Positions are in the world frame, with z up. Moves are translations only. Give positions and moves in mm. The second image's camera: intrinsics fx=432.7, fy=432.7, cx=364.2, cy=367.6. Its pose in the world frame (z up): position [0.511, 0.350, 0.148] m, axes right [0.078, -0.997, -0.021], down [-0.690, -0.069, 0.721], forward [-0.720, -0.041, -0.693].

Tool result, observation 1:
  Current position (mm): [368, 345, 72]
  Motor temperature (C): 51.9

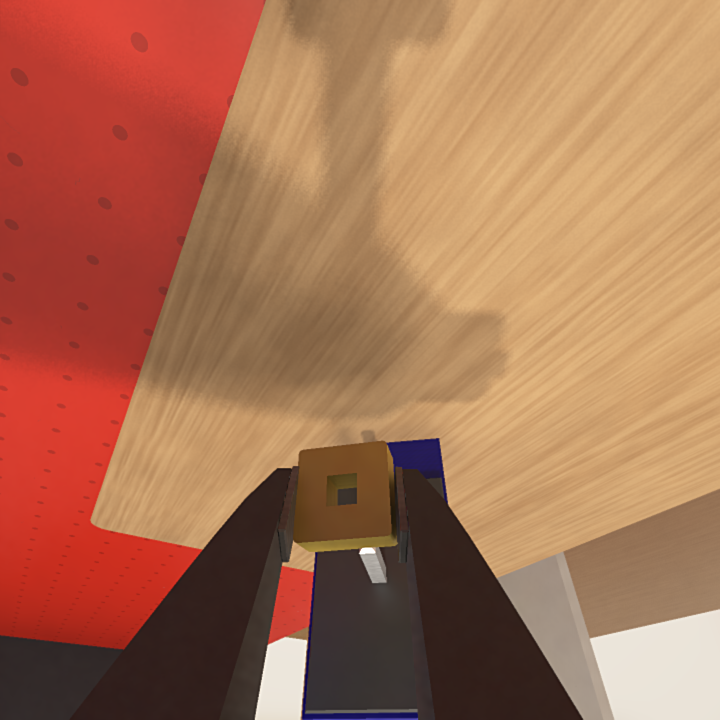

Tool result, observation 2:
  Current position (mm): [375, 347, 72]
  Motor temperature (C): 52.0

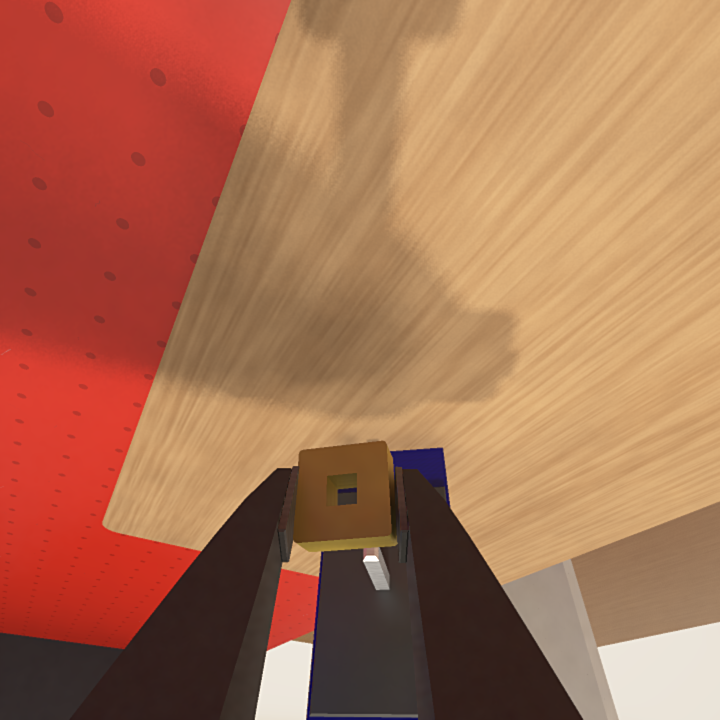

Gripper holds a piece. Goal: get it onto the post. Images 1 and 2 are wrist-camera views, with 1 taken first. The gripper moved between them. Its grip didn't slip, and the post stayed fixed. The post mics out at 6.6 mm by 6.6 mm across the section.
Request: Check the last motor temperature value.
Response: 52.0 C
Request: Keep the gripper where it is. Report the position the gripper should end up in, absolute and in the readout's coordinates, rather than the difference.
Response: [375, 347, 72]
